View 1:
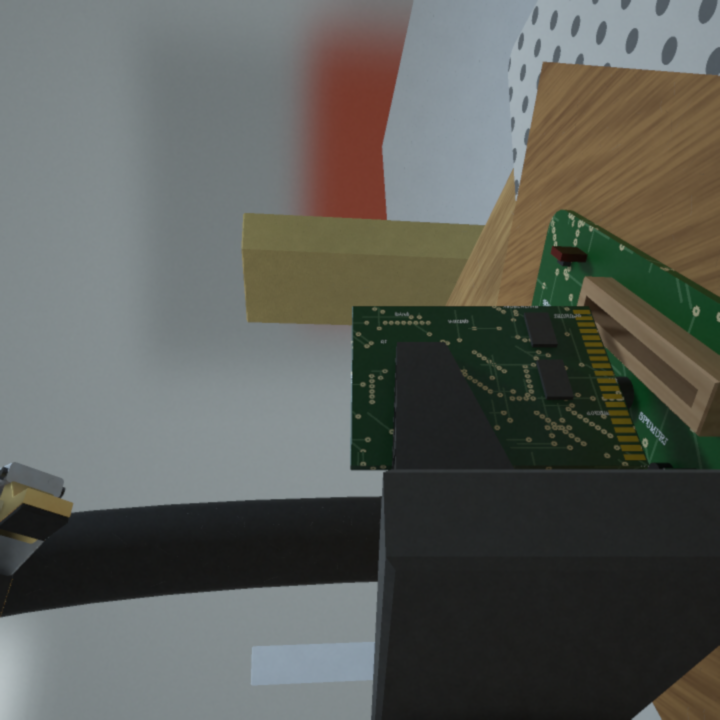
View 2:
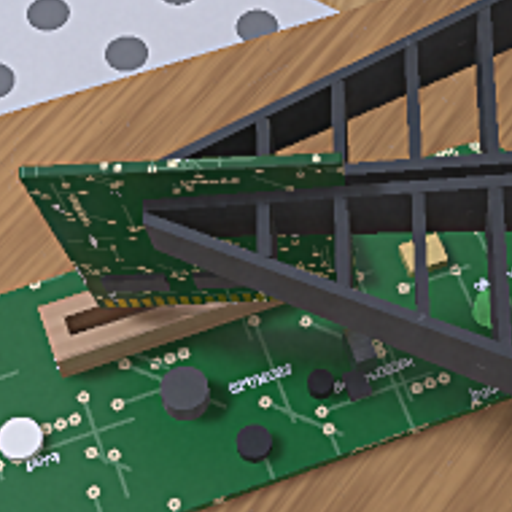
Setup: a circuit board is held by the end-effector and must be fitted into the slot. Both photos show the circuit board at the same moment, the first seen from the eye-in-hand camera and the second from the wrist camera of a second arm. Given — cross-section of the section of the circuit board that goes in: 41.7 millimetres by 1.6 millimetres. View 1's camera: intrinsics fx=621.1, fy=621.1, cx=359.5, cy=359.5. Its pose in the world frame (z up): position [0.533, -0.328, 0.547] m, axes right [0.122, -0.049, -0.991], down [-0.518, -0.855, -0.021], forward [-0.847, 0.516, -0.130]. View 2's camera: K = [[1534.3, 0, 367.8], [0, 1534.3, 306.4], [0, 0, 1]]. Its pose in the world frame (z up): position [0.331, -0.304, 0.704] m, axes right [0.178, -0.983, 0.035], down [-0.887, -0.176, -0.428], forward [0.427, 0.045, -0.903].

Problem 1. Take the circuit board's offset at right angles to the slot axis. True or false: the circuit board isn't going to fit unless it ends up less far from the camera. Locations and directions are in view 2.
False
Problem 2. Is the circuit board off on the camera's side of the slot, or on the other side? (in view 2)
the camera's side
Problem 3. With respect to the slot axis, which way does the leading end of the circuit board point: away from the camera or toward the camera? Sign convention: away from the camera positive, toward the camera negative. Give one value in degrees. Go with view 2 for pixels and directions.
6
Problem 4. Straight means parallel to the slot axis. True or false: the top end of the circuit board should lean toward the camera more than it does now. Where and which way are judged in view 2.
False
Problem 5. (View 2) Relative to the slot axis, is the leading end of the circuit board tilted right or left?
Right
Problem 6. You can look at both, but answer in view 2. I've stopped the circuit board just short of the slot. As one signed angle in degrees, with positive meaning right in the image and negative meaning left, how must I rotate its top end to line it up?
5°
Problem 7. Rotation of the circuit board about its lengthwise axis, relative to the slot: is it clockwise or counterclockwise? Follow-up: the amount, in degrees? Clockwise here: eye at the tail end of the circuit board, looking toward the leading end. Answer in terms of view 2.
20° clockwise
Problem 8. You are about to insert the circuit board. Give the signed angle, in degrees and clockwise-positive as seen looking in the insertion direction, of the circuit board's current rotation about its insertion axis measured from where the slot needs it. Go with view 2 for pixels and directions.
+20°
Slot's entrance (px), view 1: [630, 343]
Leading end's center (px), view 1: [615, 379]
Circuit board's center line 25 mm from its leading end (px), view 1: [488, 379]
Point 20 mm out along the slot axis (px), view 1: [535, 340]
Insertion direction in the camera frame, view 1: [0.99, 0.02, 0.13]
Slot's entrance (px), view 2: [195, 284]
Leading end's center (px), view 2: [229, 298]
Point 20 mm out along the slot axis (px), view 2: [187, 226]
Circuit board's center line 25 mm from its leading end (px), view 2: [208, 241]
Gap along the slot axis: 0.0036 m
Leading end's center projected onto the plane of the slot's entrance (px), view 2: [230, 308]
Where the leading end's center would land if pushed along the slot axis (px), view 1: [632, 379]
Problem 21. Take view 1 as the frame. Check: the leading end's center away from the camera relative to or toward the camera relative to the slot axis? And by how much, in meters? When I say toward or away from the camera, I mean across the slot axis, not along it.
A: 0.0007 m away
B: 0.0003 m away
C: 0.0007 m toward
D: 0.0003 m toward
C
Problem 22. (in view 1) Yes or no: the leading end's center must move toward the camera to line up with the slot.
No
